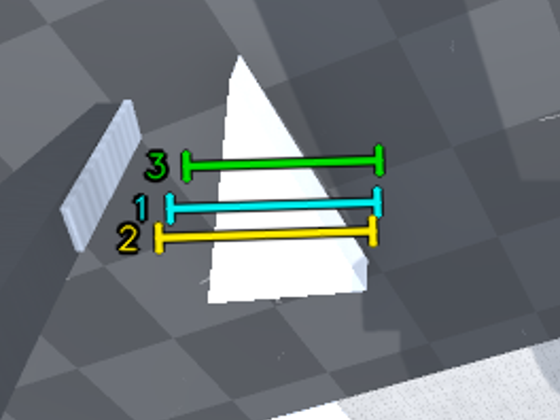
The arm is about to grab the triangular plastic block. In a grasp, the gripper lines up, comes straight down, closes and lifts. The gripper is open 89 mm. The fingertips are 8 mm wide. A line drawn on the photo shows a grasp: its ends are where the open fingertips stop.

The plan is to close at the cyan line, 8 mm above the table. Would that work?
Yes.
